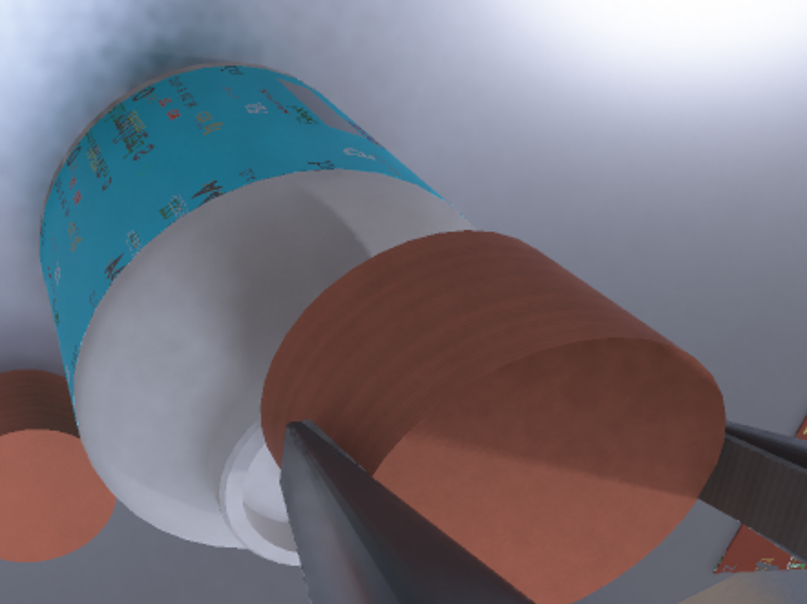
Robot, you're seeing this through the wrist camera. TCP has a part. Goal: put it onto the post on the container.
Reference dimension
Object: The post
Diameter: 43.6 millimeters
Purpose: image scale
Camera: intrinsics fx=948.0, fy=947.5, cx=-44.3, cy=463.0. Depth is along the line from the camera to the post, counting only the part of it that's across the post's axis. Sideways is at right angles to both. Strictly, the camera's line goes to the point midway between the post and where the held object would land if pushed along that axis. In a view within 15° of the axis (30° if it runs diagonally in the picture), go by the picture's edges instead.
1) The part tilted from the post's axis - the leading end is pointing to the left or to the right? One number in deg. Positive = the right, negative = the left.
-4
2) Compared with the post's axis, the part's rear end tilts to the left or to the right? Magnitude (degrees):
4° right
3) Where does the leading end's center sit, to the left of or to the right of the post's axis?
right
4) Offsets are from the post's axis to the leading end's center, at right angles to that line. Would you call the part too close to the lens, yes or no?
Yes
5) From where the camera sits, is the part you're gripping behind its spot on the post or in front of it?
In front
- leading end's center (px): (412, 376)
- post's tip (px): (343, 480)
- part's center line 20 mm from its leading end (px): (482, 450)
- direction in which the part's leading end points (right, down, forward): [-0.11, -0.59, 0.80]
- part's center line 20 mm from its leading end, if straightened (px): (470, 451)
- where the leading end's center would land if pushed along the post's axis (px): (396, 357)
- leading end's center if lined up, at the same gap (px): (355, 501)
